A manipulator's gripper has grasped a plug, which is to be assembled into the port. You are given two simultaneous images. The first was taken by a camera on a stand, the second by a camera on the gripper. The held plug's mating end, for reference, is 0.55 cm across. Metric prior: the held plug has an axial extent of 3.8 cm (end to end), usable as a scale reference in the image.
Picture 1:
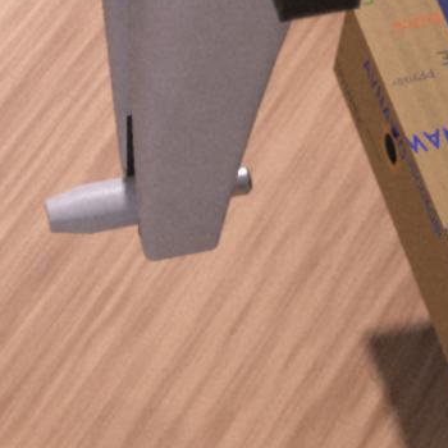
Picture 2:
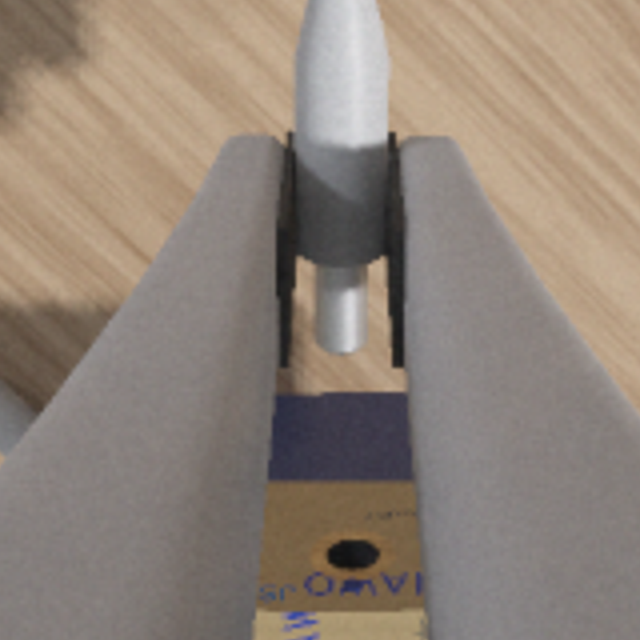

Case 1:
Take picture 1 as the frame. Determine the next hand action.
Shift the plug 1.3 mm away from the camera. Then guide it straight in.
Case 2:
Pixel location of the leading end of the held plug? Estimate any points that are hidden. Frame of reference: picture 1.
(249, 178)
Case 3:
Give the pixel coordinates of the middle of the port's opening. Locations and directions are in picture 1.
(390, 148)
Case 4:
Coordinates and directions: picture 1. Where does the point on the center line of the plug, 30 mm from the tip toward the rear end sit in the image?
(89, 208)
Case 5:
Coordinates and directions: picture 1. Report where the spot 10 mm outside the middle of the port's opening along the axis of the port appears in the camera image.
(339, 159)
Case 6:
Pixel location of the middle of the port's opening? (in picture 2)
(352, 555)
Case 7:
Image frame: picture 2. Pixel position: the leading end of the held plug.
(340, 346)
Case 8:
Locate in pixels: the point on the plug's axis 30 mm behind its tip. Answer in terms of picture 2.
(341, 64)
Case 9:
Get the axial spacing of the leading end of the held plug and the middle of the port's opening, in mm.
27.7 mm
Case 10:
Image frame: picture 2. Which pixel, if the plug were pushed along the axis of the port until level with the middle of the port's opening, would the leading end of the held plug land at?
(347, 561)
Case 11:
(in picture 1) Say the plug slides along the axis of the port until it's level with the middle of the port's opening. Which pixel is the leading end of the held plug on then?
(392, 148)
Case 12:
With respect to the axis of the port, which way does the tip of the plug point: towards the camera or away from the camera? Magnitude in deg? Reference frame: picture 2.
0°
